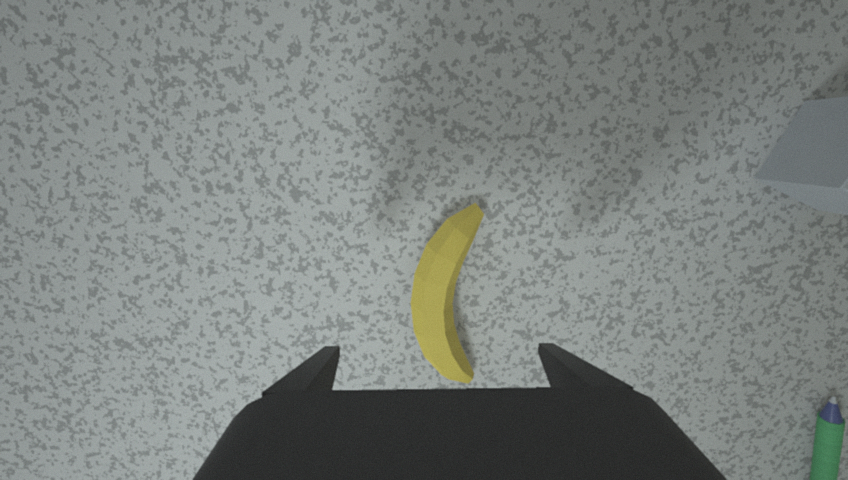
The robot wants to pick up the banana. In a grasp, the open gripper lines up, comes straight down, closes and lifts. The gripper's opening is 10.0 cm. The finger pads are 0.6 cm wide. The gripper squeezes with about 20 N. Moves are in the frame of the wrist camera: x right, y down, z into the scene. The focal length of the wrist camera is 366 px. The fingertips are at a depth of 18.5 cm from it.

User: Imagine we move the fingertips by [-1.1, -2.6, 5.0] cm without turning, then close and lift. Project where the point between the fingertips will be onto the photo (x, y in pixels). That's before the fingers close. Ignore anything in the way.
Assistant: [418, 284]

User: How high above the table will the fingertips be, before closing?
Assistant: 0.9 cm

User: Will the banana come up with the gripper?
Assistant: Yes.

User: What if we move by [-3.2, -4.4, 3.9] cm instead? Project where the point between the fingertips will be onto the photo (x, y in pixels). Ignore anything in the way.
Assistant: [384, 257]

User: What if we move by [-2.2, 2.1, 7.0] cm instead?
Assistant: [403, 348]

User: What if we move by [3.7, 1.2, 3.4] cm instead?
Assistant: [498, 352]

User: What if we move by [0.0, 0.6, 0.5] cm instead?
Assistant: [439, 357]
